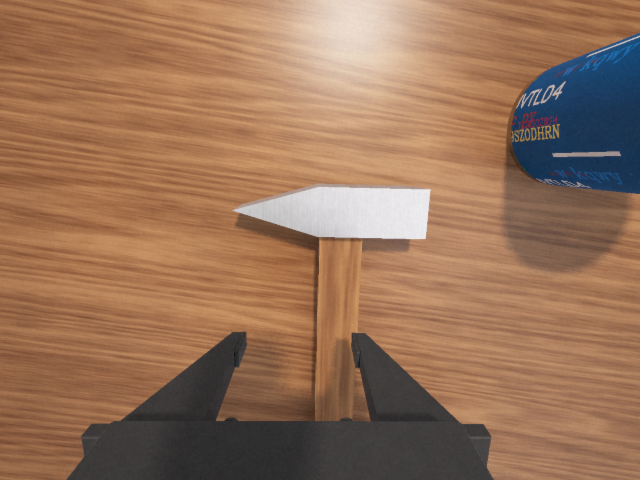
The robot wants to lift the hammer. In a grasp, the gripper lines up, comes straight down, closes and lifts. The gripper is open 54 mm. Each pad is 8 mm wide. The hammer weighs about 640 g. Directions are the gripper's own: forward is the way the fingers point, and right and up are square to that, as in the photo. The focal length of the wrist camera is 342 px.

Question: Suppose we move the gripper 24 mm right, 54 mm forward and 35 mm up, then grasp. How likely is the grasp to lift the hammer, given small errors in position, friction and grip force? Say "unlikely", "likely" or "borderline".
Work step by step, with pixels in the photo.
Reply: Open fingertips: (298, 246) and (381, 247)
Their height above the table: 10 mm
Way in: clear.
The fingers overlap it by 12 mm from their tips.
Width at the pads: 25 mm
Once gripped, the pads press on it head-on.
Weight: about 640 g
Center of mass: (346, 224), 16 mm horizontally from the middle of where it's gripped
The pads can hold that.
Answer: likely

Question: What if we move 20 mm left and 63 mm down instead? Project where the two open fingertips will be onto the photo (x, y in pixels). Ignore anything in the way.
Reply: (214, 440) and (311, 440)

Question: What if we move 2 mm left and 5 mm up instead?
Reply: (242, 329) and (347, 330)

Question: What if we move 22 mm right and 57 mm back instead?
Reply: (277, 420) and (428, 421)

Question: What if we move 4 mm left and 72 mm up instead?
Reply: (232, 199) and (347, 200)

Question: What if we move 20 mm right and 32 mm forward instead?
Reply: (290, 311) and (379, 312)

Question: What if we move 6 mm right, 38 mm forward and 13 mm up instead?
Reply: (267, 288) and (354, 289)
